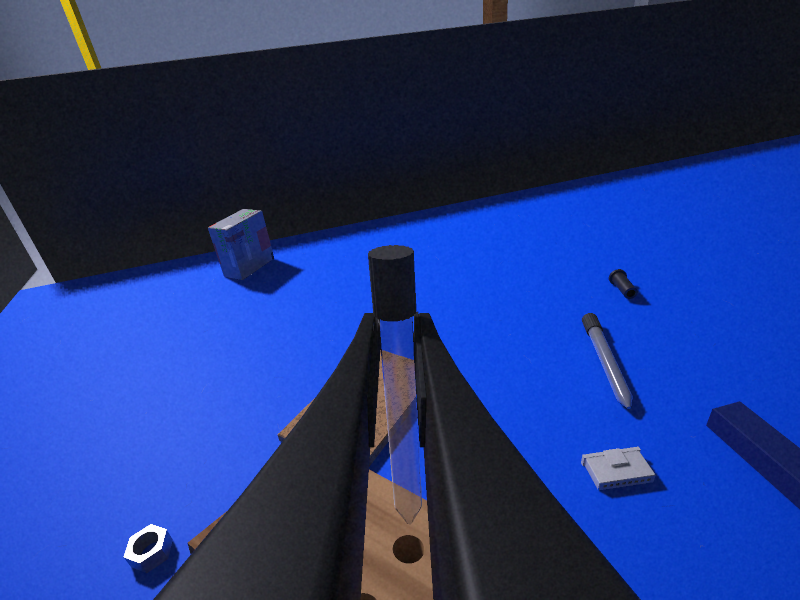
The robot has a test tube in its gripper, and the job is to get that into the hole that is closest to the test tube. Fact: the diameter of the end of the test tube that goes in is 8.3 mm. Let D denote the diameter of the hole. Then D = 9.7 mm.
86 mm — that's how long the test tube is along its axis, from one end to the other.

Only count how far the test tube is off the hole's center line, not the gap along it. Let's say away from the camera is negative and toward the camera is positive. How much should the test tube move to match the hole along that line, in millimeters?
+2 mm
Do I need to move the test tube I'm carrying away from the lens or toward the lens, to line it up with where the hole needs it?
I need to move it toward the lens.
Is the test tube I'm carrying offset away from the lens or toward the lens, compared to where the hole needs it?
It's offset away from the lens.
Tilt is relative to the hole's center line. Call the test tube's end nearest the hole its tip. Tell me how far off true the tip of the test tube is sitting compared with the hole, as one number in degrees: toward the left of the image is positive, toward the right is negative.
-3°
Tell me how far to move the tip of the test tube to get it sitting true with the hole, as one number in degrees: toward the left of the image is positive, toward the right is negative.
3°
